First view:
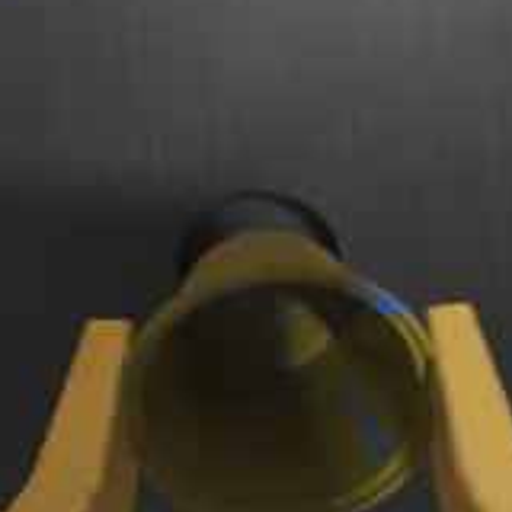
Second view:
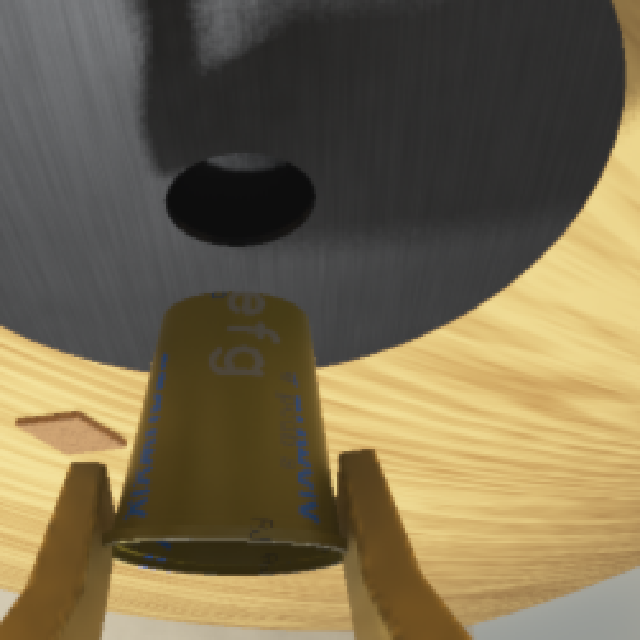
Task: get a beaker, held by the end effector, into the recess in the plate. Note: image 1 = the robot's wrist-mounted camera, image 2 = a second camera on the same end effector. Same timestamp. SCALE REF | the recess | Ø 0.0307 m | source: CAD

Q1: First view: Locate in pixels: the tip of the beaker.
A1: (266, 304)
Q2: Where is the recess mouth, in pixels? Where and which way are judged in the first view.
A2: (258, 265)
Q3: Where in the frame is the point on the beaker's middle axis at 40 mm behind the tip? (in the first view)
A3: (279, 393)
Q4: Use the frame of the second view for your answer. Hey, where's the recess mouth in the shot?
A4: (240, 203)
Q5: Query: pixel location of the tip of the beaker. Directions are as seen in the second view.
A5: (235, 325)
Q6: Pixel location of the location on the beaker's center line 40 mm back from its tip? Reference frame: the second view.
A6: (226, 534)
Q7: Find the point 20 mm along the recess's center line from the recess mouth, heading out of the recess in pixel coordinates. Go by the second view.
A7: (243, 283)
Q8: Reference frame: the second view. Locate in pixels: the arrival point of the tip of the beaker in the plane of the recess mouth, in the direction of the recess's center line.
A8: (232, 210)
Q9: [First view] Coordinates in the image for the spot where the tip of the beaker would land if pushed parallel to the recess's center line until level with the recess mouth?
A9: (267, 255)
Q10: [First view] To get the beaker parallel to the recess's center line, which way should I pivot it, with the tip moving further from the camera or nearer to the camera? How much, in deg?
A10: Nearer, 3.2°
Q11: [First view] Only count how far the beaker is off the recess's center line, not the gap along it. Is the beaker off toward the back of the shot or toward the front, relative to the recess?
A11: Toward the front
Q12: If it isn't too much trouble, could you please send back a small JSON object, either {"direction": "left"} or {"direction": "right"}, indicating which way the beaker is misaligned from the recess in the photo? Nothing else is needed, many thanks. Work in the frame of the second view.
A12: {"direction": "left"}
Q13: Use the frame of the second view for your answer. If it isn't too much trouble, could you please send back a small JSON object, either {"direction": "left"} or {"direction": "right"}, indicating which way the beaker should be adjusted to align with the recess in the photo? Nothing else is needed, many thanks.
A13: {"direction": "right"}
